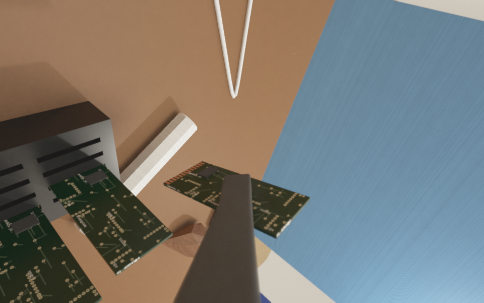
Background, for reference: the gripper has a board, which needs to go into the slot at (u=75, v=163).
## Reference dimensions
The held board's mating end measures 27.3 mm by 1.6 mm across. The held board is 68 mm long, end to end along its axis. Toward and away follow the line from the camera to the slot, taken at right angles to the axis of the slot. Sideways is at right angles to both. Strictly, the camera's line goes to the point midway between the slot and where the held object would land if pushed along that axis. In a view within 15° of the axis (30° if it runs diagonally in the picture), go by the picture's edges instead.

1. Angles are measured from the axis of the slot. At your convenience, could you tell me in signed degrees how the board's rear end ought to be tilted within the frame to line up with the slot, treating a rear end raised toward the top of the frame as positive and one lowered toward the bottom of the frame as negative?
-9.6°
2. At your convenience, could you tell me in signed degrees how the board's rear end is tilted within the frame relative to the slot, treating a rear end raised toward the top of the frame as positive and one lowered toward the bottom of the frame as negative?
+9.6°
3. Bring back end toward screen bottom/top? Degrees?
Toward screen bottom, 9.6°
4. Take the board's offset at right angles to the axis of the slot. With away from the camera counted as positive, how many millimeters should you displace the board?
-18.3 mm
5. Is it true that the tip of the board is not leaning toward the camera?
Yes
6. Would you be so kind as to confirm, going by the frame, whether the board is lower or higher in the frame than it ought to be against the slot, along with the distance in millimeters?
Higher, 33.8 mm
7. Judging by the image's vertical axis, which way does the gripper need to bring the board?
Down
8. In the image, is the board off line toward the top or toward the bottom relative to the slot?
Toward the top
